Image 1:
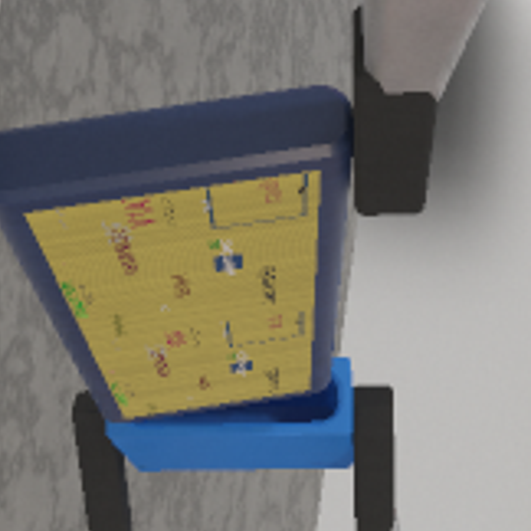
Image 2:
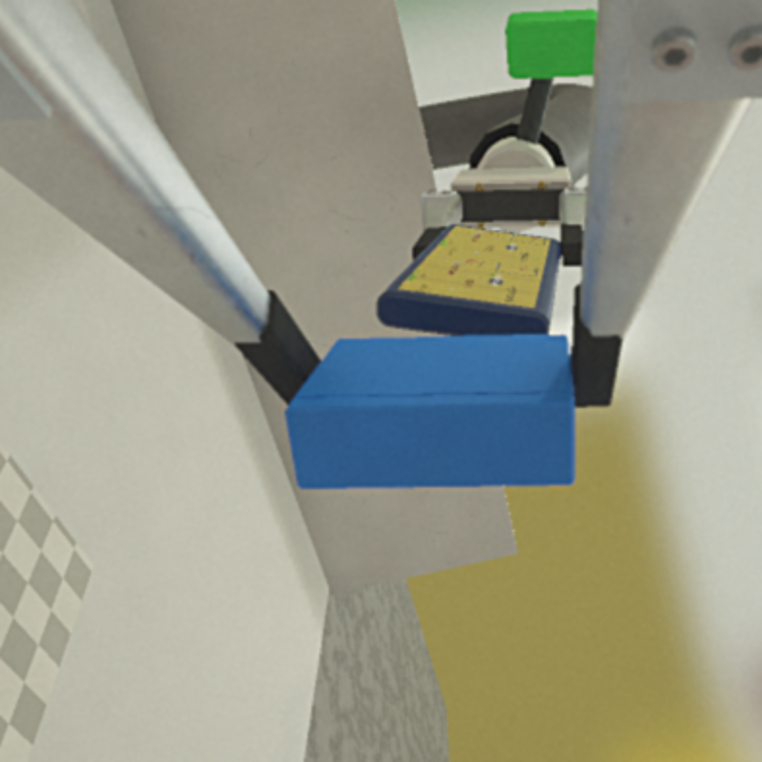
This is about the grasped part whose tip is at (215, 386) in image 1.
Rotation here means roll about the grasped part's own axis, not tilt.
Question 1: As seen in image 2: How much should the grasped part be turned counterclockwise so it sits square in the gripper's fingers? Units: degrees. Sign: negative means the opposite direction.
9
